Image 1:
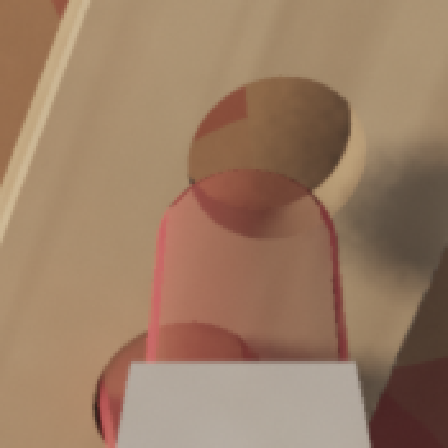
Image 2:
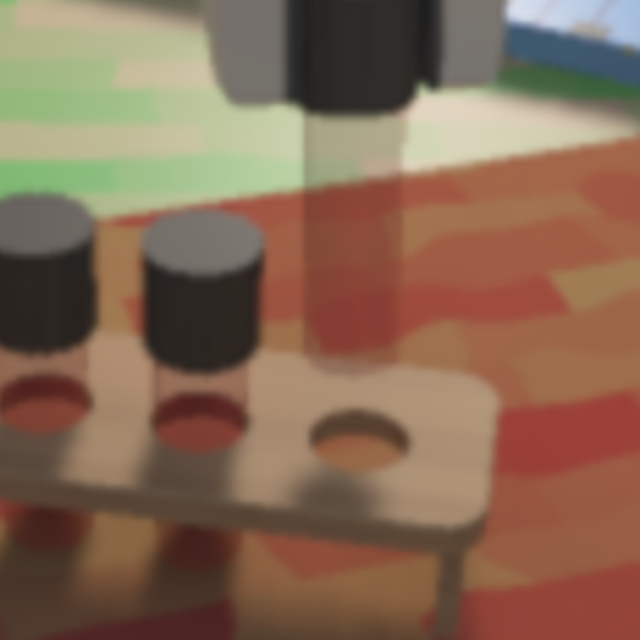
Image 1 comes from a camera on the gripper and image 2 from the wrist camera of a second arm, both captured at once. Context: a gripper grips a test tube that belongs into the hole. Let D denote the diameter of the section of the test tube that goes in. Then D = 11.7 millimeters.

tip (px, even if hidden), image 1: (247, 241)
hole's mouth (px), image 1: (277, 159)
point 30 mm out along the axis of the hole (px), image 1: (390, 424)
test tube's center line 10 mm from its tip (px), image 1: (247, 332)
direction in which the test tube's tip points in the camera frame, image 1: [0.00, -0.32, 0.95]
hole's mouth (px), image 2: (359, 439)
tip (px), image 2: (352, 358)
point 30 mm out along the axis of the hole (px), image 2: (375, 229)
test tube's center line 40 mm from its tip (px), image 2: (353, 33)
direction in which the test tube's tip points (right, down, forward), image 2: [0.02, 0.89, 0.46]
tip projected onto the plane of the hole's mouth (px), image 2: (347, 420)
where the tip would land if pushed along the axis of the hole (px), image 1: (221, 170)
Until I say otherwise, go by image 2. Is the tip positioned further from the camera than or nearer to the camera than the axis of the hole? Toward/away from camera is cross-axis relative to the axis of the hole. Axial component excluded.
further
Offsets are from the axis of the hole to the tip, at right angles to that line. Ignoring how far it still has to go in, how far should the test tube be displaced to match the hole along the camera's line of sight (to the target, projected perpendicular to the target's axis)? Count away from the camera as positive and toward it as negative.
-3.7 mm
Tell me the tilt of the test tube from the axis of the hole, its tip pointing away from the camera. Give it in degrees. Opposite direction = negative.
-10
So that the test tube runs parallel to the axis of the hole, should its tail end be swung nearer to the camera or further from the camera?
nearer
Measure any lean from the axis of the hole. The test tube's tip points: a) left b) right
b
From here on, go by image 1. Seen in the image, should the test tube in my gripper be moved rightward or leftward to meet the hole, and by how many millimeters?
Rightward, 3.9 mm
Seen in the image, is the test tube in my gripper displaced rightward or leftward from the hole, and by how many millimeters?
Leftward, 3.9 mm
